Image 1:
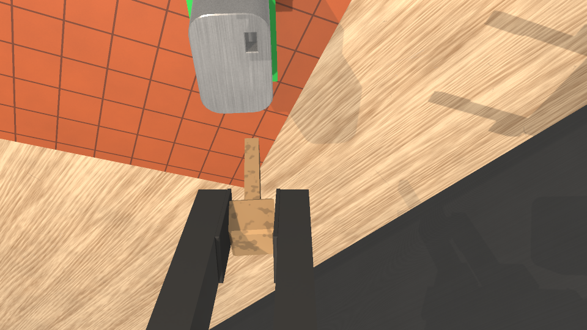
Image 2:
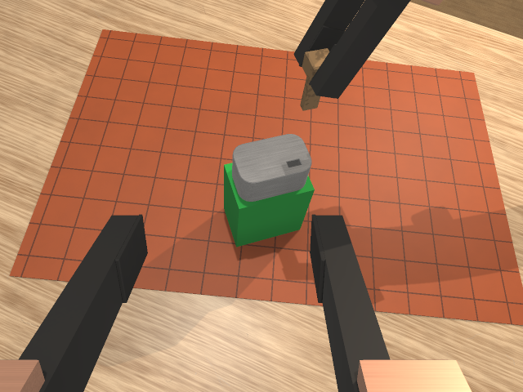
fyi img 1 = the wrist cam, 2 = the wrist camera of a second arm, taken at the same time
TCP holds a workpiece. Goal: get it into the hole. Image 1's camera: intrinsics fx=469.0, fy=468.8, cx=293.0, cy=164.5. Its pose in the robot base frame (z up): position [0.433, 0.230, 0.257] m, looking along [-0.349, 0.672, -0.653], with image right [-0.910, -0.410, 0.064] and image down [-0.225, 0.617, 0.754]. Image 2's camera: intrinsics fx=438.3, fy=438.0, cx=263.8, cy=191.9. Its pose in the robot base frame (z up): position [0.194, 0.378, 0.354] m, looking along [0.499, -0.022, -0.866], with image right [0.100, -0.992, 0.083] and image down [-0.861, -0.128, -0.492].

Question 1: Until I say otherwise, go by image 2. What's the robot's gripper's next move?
It's lined up and straight, so slide it straight in.
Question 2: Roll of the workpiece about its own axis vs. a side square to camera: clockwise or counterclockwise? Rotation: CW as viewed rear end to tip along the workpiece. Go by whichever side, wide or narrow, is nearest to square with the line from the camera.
counterclockwise
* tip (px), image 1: x=252, y=147
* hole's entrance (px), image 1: x=251, y=42
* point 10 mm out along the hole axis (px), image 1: x=251, y=55
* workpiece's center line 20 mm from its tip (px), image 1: x=252, y=189
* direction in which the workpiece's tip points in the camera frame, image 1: [-0.06, -0.75, 0.65]
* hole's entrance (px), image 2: x=293, y=163
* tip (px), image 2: x=308, y=106
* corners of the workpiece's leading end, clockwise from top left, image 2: x=300, y=105, x=314, y=102, x=317, y=107, x=302, y=111
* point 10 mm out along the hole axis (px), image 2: x=295, y=155
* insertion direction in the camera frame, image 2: [-0.08, 0.49, 0.87]
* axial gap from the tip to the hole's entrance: 67.2 mm
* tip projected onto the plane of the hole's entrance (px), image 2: x=294, y=163
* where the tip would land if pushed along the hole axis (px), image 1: x=251, y=42
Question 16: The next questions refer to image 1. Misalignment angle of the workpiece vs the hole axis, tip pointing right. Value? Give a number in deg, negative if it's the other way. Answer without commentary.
0.0
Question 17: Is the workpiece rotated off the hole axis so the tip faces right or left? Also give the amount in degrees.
0.0°
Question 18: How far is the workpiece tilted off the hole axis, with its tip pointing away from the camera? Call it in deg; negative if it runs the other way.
0.0
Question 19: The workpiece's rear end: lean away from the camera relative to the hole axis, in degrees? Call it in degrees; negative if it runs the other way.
0.0
